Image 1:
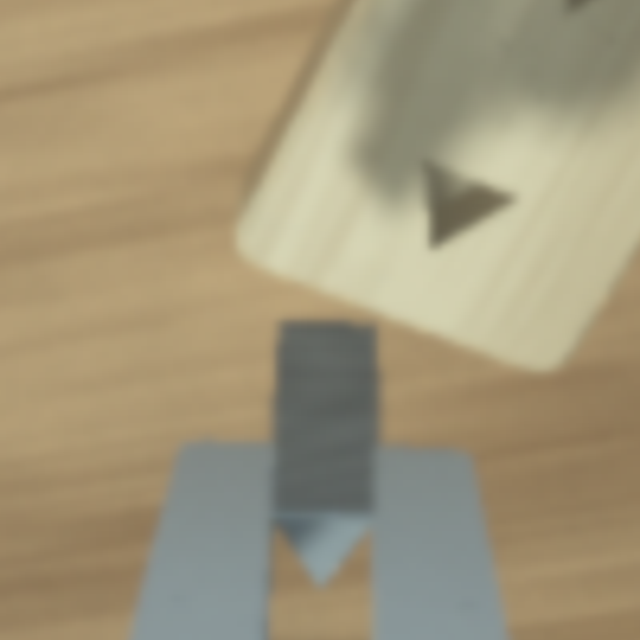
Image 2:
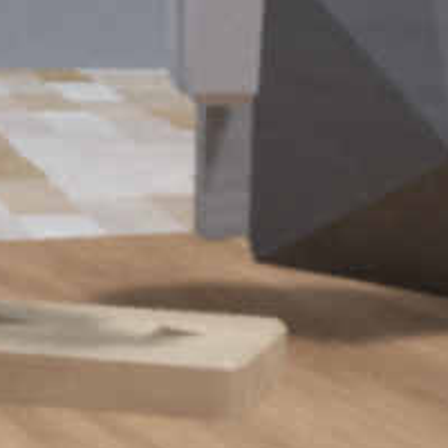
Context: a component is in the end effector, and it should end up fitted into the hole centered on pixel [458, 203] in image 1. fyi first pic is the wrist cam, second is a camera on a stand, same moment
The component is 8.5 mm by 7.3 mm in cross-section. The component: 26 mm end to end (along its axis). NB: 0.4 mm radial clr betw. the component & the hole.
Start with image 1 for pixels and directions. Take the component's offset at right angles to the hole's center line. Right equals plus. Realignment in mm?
12 mm
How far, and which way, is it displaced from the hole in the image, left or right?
12 mm left
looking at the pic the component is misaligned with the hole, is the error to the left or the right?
to the left
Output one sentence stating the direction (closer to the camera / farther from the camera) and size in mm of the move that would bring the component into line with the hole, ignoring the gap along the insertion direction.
Move it 3 mm closer to the camera.
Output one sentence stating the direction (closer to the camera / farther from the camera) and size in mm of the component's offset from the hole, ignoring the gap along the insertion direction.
The component is 3 mm farther from the camera.
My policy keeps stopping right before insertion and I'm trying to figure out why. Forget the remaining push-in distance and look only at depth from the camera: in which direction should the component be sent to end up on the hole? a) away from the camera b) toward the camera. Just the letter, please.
b
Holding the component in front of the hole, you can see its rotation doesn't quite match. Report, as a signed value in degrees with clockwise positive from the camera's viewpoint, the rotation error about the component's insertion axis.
-23 degrees
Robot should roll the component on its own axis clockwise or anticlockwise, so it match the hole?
clockwise
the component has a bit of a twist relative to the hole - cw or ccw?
ccw
